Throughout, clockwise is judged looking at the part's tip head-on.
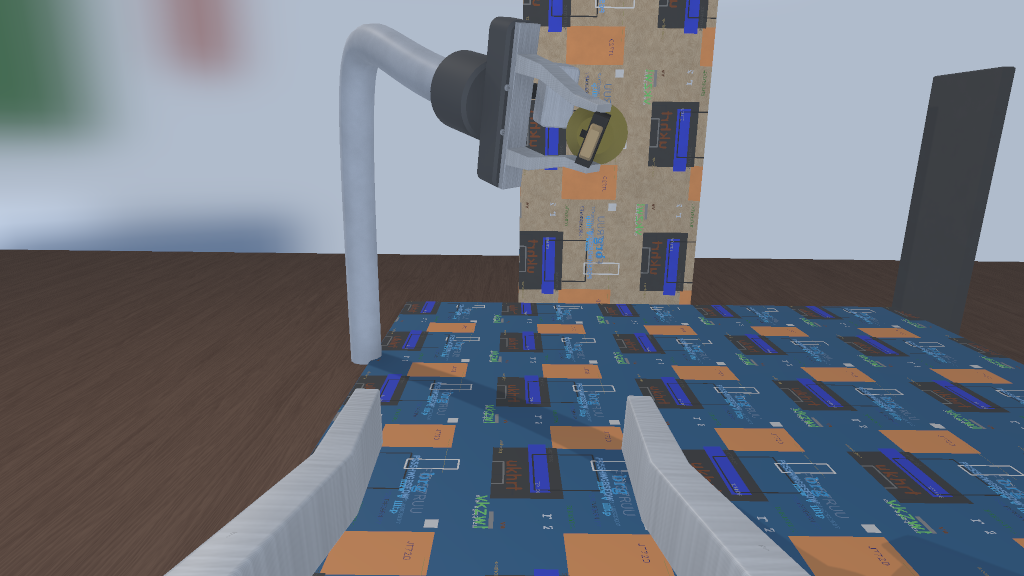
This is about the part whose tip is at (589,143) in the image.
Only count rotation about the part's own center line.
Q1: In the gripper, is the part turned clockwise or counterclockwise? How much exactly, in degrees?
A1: clockwise, 12°
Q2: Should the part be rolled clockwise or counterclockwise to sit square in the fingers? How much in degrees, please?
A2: counterclockwise, 12°
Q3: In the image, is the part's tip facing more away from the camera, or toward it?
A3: toward
